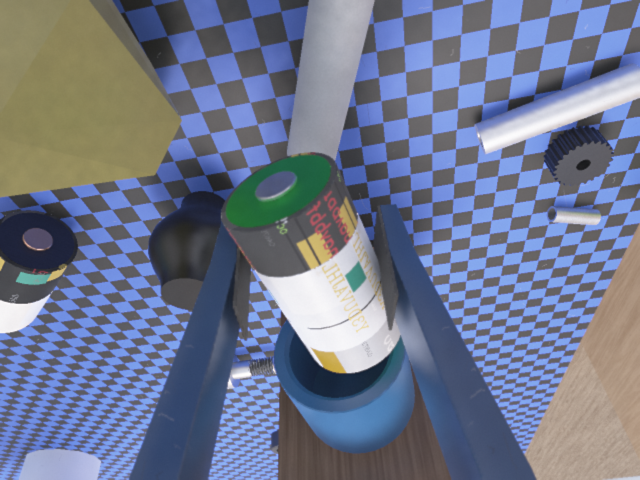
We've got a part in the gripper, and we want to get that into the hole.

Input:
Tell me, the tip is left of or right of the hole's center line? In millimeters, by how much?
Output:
right, 7.2 mm
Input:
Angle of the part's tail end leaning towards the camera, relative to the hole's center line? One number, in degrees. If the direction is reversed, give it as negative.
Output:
-11
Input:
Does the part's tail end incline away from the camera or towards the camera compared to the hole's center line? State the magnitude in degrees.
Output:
away, 11°
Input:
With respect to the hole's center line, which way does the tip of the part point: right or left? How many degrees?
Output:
right, 6°
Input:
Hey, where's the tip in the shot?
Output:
(354, 330)
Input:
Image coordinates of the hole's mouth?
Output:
(337, 345)
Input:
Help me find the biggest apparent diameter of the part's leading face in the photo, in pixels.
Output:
97 px
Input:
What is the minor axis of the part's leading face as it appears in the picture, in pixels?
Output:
74 px
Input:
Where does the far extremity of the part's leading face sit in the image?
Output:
(343, 298)
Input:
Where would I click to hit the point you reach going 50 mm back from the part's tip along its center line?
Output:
(294, 220)
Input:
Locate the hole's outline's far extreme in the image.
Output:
(323, 305)
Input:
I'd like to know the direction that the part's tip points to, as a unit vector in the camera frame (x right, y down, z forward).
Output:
[0.37, 0.72, 0.58]
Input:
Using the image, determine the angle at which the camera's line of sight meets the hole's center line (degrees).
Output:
30°
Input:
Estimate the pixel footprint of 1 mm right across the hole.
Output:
2.9
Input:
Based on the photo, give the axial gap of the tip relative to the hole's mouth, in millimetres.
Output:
4.8 mm
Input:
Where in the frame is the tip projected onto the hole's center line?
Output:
(335, 338)
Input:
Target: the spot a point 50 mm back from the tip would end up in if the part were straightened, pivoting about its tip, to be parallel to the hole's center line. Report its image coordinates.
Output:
(322, 232)
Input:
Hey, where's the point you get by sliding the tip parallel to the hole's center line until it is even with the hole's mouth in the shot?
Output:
(357, 337)
